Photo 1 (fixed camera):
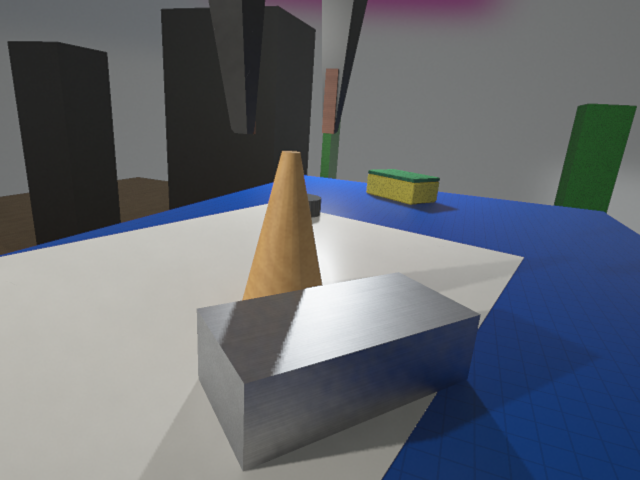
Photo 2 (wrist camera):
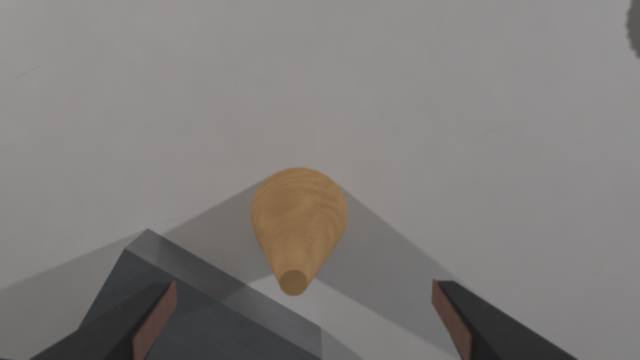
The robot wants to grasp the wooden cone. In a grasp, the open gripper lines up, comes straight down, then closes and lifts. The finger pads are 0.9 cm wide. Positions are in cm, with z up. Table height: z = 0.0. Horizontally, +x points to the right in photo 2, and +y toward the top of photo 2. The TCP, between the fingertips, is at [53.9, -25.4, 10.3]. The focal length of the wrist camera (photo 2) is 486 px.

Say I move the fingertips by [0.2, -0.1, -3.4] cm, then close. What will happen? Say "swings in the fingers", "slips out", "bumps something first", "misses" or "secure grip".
secure grip

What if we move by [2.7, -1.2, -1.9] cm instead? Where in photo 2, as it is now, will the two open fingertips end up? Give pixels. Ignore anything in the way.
[263, 302] and [488, 300]

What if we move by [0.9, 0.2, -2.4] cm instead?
[217, 261] and [440, 260]

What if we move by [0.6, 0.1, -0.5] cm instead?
[198, 283] and [445, 281]

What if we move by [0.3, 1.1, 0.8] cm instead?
[178, 268] and [450, 267]

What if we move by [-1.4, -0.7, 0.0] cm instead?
[135, 313] and [389, 311]

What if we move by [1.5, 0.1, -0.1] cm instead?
[221, 288] and [474, 286]

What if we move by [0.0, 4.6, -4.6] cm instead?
[200, 139] and [409, 139]

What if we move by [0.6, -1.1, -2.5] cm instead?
[211, 291] and [429, 289]
